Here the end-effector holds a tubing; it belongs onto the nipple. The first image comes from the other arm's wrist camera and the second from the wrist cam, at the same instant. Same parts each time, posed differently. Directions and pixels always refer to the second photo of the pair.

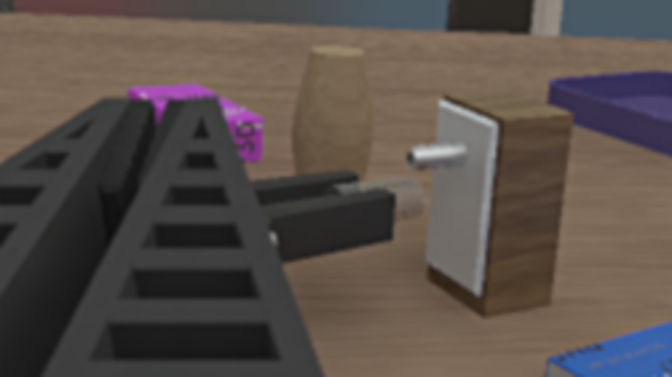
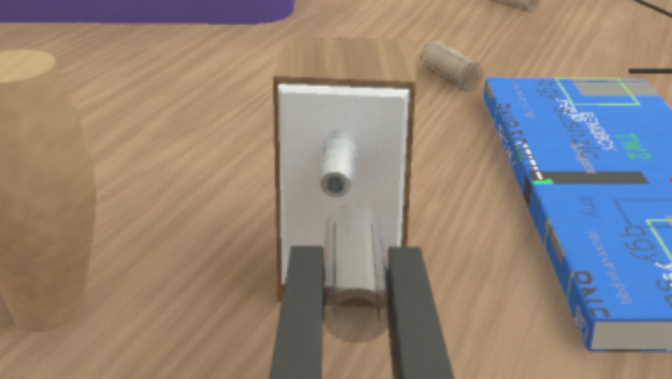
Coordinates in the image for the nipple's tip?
(335, 184)

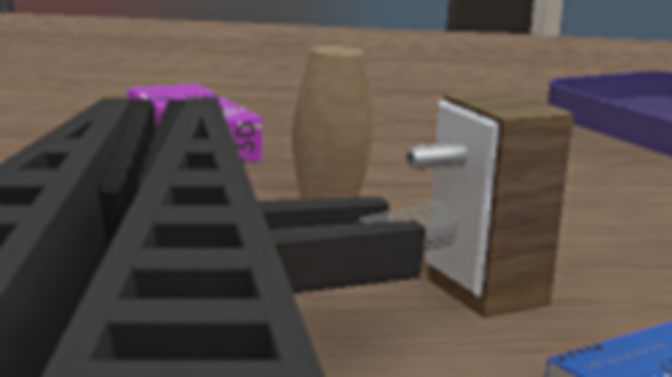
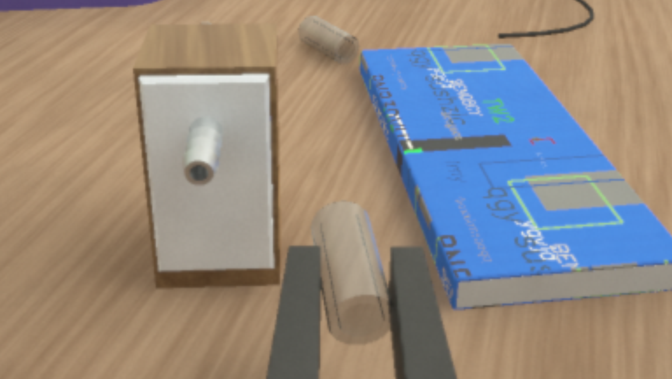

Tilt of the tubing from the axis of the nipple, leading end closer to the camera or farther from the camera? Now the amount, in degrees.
Closer, 3 deg

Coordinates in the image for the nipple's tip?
(198, 173)

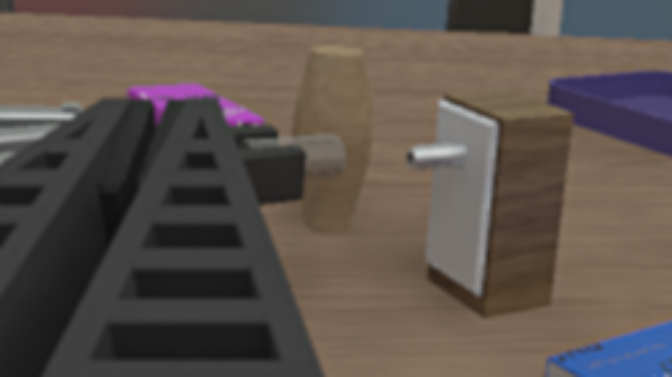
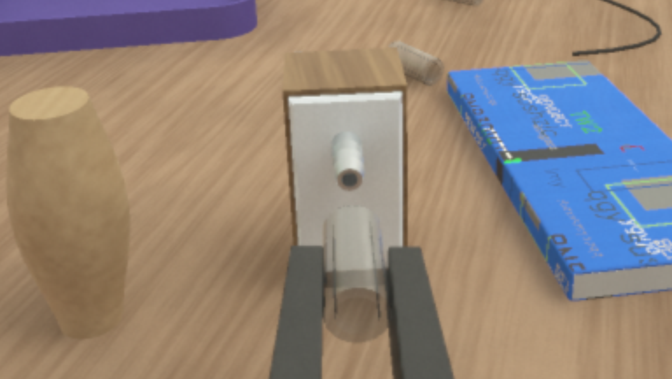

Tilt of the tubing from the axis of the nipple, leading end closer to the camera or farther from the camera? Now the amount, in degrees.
0 deg

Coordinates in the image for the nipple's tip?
(349, 179)

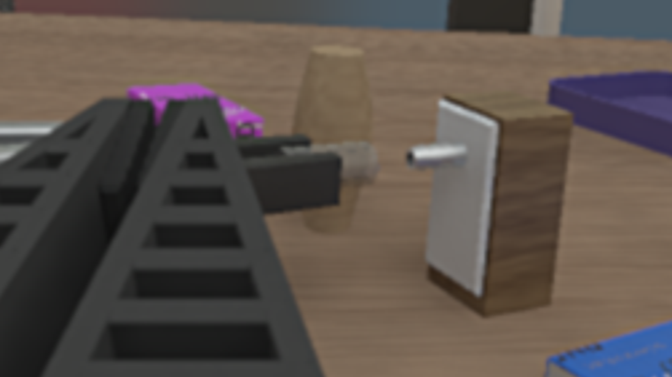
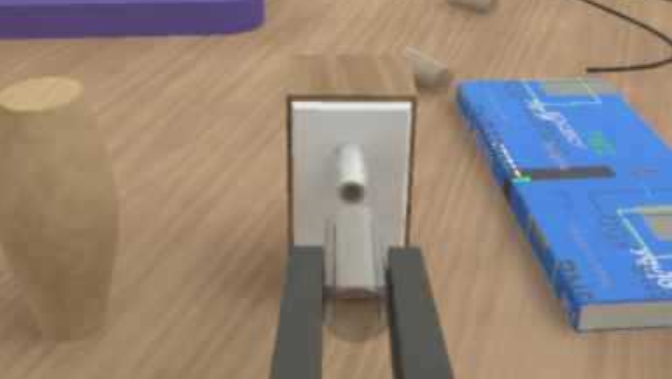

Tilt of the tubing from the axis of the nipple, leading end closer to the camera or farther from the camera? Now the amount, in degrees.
0 deg

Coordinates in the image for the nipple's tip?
(351, 192)

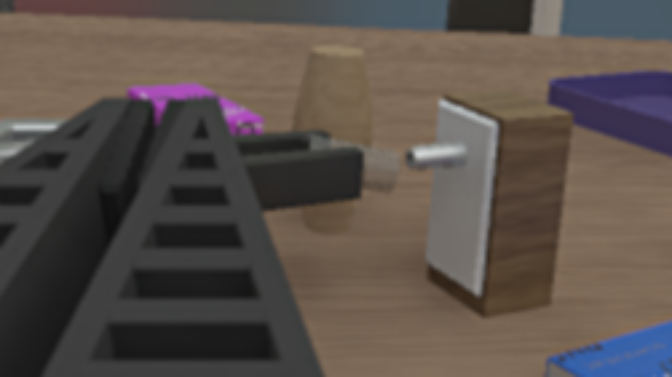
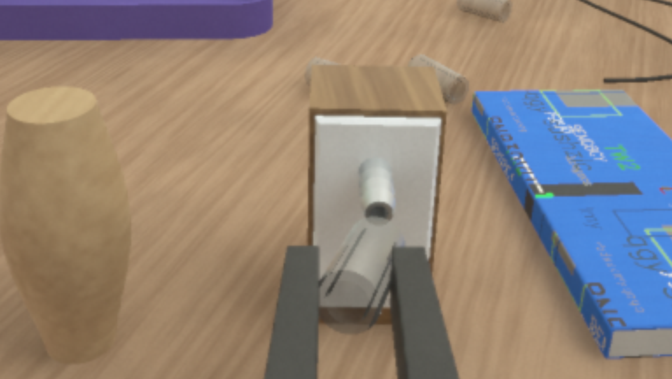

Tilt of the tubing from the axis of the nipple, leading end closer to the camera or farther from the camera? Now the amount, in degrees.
Farther, 14 deg

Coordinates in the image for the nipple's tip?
(379, 213)
